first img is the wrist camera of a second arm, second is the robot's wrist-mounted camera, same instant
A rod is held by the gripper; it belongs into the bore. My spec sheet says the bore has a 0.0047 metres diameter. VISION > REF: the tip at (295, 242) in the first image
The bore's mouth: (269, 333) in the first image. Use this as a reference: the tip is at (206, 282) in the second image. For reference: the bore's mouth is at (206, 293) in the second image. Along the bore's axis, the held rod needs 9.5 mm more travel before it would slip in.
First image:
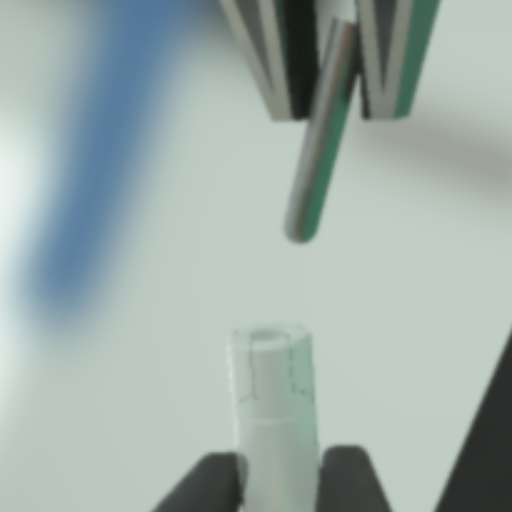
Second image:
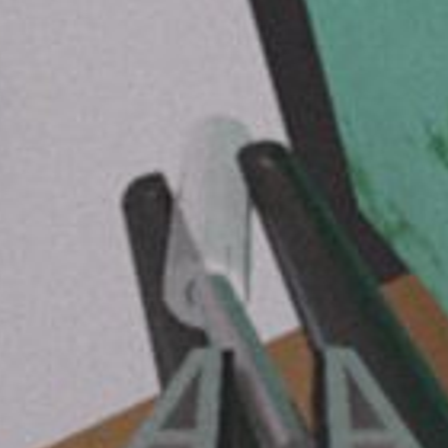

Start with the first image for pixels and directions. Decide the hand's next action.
Swing the rod's tail end 16.6° left and 9.1° away from the camera, pivoting on its tip. Shift the rod 4.0 mm left and 6.9 mm toward the camera. Then push it straight in.
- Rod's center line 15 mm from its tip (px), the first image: (325, 128)
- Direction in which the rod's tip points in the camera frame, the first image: [-0.30, 0.90, 0.32]
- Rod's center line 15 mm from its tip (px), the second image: (250, 369)
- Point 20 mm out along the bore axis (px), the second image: (197, 411)
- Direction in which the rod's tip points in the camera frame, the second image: [-0.32, -0.35, 0.88]
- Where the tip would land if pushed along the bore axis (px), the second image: (210, 233)
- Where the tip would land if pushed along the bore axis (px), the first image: (300, 314)
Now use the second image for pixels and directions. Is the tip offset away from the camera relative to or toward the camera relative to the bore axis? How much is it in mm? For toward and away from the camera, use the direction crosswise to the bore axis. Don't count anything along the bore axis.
8.0 mm toward
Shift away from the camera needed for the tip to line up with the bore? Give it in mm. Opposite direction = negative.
8.0
